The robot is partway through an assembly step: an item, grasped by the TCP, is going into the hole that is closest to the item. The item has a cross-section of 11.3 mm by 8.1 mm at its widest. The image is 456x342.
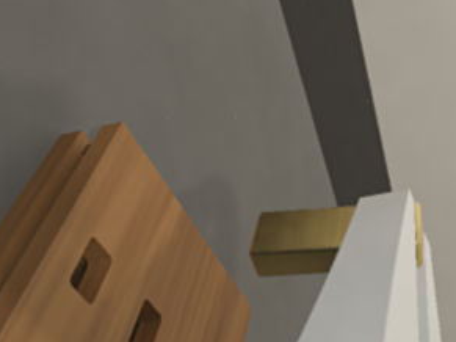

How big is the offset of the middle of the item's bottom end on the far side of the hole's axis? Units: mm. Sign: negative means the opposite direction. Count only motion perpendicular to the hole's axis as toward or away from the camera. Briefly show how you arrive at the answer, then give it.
Tip at (257, 244), hole at (92, 270)
Gap along the axis ≈ 40.4 mm
Pushed straight in, it lands at (83, 274)
Its miss has a component of 8.4 px towards the camera
Scale that way ≈ 3.18 px/mm
Offset = 8.4 / 3.18 = 2.6 mm
=> -2.6

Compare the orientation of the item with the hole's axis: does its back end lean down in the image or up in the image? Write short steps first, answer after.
Tip at (257, 244)
30 mm back along its center line: (400, 235)
If it were straight, that would be at (396, 219)
The difference has a component of 16.2 px down in the image
At about 5.05 px/mm, that's 16.2 / 5.05 = 3.2 mm
Its back end leans asin(3.2 / 30) = 6° that way, so its tip points up in the image
=> Down

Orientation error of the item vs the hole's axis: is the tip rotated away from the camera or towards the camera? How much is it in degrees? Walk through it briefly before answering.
Tip at (257, 244)
30 mm back along its center line: (400, 235)
If it were straight, that would be at (396, 219)
The difference has a component of 3.1 px away from the camera
At about 0.98 px/mm, that's 3.1 / 0.98 = 3.2 mm
Its back end leans asin(3.2 / 30) = 6° that way, so its tip points towards the camera
=> Towards, 6°

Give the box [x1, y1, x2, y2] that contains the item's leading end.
[248, 215, 266, 274]

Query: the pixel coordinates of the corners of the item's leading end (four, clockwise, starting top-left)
(259, 215), (266, 236), (256, 274), (248, 252)

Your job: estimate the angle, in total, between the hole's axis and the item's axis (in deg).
9°
